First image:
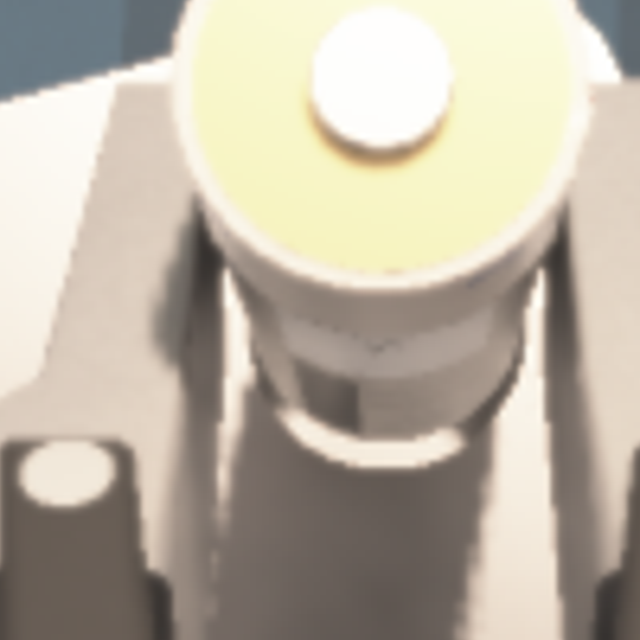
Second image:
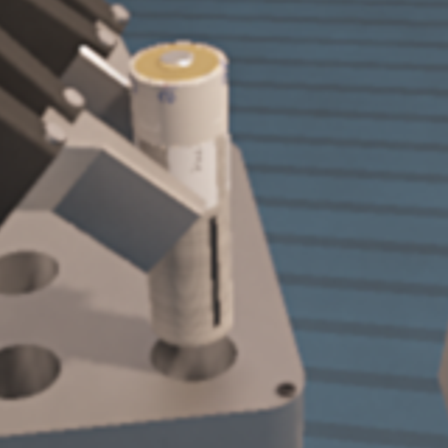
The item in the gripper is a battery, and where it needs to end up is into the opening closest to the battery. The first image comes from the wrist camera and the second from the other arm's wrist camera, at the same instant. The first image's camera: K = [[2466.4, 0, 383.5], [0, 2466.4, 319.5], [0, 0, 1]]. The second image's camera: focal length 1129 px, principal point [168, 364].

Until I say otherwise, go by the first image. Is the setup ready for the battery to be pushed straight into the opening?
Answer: Yes. It's lined up and straight, so slide it straight in.
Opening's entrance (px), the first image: [387, 329]
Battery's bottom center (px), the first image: [386, 309]
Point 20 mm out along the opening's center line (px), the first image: [387, 286]
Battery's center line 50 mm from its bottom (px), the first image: [383, 170]
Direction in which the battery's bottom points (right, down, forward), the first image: [0.00, 0.16, 0.99]
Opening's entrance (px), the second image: [193, 353]
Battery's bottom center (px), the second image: [191, 322]
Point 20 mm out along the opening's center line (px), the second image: [190, 291]
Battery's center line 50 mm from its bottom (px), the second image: [181, 145]
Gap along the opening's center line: 10 mm
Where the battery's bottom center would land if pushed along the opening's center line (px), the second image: [193, 353]
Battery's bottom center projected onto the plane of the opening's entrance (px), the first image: [386, 329]
